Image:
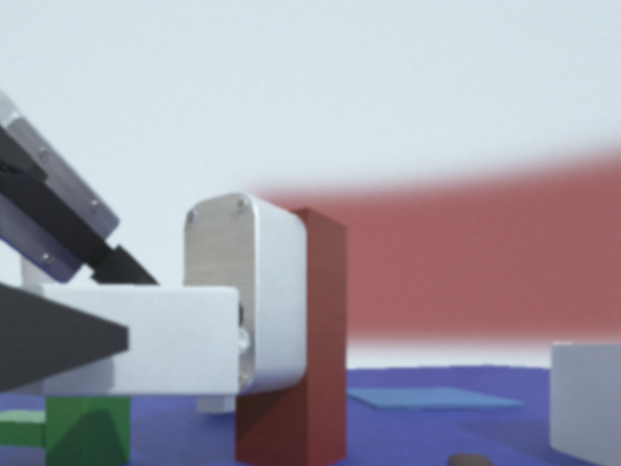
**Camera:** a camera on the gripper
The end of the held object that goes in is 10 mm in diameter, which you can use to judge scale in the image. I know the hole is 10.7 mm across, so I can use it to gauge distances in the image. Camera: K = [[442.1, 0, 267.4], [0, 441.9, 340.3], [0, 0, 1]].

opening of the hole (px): (231, 315)
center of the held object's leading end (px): (236, 342)
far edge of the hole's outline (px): (218, 315)
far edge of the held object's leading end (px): (223, 341)
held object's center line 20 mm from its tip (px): (197, 342)
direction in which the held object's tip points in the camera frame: [0.47, 0.01, 0.88]
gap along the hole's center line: 0.34 cm
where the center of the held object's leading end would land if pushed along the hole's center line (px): (243, 342)
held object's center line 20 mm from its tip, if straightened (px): (190, 342)

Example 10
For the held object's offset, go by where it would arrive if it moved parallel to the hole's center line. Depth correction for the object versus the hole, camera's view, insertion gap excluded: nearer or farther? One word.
farther

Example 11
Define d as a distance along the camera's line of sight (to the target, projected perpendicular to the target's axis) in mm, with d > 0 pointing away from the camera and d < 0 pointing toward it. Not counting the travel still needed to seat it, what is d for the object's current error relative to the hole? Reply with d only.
-5.6

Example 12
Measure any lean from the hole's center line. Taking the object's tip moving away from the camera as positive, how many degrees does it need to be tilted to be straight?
-7°

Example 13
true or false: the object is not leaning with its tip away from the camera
false
